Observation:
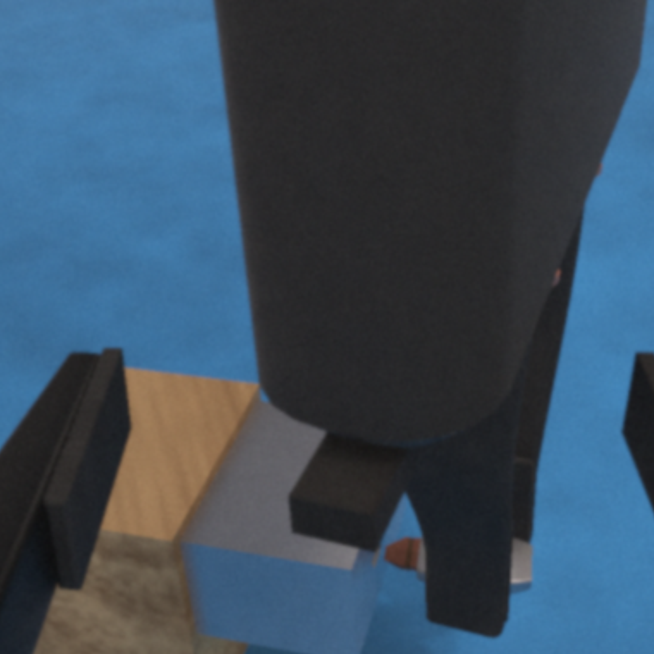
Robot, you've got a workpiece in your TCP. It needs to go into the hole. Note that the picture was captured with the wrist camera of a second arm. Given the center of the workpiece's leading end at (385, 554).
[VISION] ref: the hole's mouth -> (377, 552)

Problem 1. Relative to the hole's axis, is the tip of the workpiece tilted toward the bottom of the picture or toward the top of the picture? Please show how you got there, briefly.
Tip at (385, 554)
20 mm back along its center line: (492, 563)
If it were straight, that would be at (491, 571)
The difference has a component of 8.1 px toward the top of the picture
At about 5.52 px/mm, that's 8.1 / 5.52 = 1.5 mm
Its back end leans asin(1.5 / 20) = 4° that way, so its tip points toward the bottom of the picture
So: Down

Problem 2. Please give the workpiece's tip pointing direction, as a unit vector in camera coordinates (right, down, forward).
[-0.98, -0.05, 0.17]

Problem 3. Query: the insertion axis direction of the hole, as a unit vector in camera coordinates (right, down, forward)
[-0.96, -0.11, 0.25]

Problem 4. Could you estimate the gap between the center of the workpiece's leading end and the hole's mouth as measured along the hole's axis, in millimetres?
1.2 mm

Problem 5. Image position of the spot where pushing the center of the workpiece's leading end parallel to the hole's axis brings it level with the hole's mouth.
(378, 553)
